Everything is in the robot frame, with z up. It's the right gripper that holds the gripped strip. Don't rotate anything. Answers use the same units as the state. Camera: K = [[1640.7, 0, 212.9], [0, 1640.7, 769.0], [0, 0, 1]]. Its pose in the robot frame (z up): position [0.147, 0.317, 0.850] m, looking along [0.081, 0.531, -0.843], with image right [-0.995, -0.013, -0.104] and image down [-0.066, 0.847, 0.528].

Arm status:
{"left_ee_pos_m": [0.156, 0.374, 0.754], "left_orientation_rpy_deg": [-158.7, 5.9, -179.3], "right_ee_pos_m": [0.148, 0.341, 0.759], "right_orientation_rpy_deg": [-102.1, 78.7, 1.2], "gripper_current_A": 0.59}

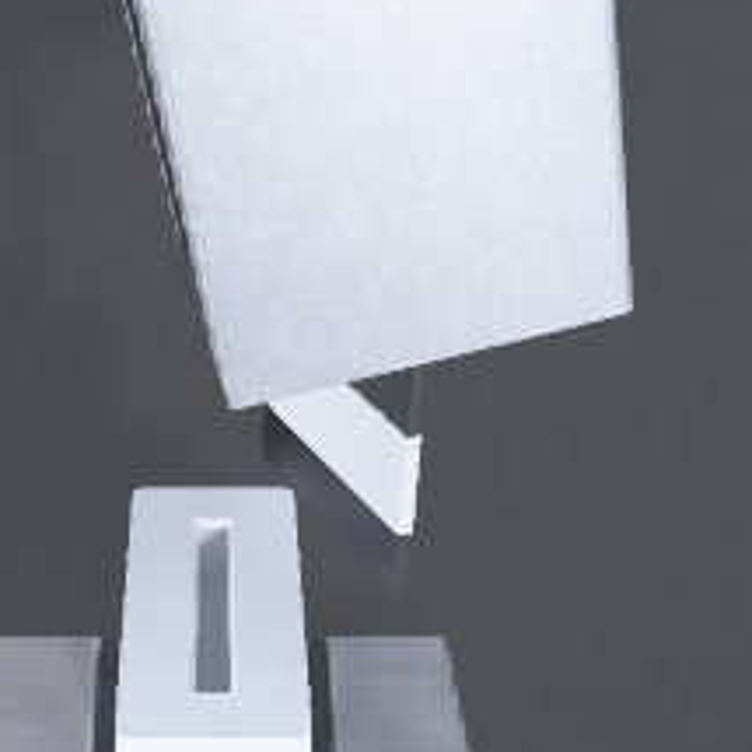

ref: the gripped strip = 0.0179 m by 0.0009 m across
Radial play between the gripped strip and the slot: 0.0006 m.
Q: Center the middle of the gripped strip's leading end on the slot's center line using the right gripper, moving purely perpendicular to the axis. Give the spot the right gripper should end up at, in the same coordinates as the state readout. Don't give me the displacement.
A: [0.155, 0.341, 0.761]
